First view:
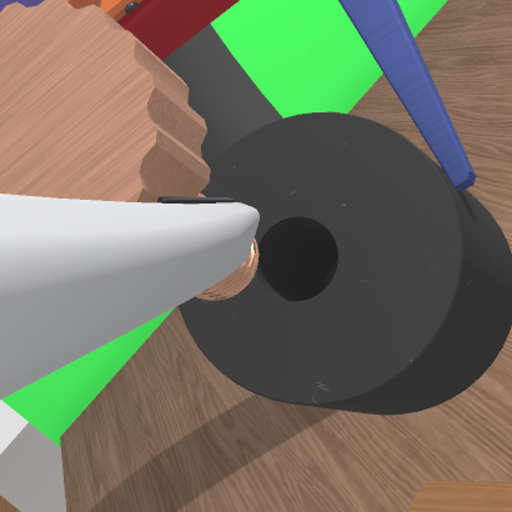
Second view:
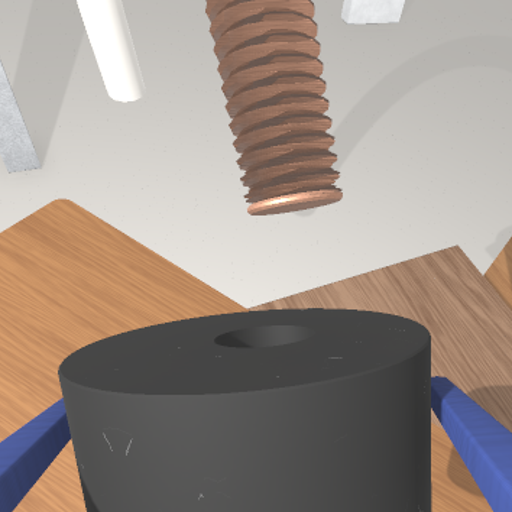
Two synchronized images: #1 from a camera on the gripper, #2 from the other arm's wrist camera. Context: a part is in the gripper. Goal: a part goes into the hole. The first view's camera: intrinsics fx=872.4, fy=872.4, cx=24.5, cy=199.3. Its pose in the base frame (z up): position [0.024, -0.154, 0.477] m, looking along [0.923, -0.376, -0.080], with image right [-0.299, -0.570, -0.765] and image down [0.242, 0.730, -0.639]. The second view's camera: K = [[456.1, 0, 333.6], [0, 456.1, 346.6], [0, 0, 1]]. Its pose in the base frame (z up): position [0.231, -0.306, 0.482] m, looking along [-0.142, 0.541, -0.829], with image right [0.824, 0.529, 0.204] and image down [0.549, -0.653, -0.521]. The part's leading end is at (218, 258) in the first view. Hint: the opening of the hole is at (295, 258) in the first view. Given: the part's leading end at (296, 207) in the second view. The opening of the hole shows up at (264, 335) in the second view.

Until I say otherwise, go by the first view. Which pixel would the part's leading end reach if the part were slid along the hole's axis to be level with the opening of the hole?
(267, 276)

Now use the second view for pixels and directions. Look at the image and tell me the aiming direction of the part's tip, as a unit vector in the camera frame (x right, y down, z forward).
[0.16, 0.96, 0.22]

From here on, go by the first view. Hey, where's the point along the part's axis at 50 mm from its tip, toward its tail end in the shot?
(114, 201)

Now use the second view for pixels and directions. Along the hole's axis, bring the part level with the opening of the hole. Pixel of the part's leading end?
(304, 332)

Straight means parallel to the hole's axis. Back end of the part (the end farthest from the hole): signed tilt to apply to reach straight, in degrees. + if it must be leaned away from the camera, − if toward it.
-2°

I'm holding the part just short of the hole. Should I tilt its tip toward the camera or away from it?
Away from the camera.

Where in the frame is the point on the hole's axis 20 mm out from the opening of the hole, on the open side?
(256, 237)

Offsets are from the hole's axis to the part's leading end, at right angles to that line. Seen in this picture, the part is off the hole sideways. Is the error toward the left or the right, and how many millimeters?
Toward the right, 8.4 mm

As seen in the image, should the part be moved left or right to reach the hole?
Left

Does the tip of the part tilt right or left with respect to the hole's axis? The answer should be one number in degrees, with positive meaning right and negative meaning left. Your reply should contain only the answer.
6

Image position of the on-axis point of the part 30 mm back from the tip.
(266, 40)

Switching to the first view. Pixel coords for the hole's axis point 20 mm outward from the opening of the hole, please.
(259, 243)

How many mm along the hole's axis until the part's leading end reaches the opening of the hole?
25.4 mm
